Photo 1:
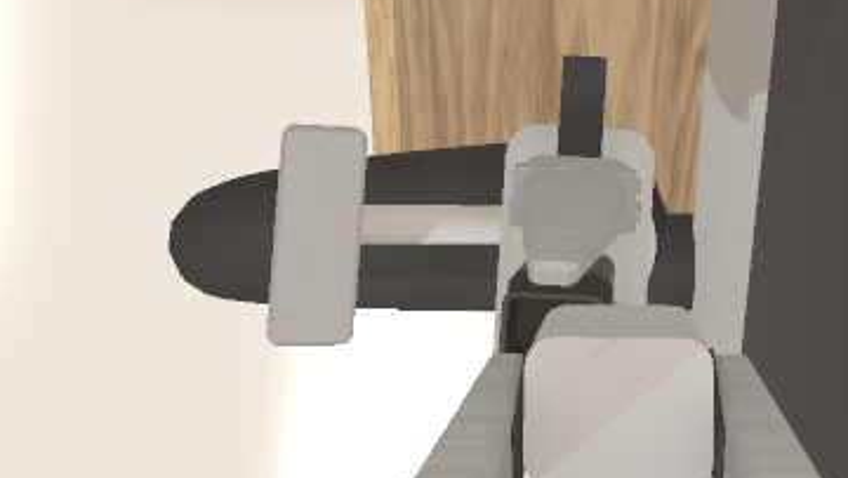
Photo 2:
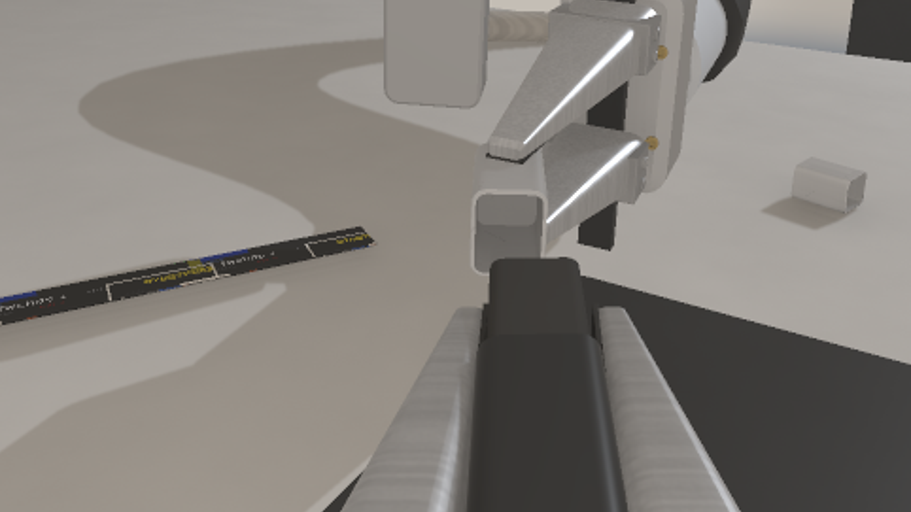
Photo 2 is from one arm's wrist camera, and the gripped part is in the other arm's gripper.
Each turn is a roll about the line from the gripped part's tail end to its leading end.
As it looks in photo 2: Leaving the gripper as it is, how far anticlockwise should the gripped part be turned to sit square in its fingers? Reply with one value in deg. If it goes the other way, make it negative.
0.0

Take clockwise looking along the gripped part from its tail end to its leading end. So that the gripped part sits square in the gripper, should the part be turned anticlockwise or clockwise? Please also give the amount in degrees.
0.0°
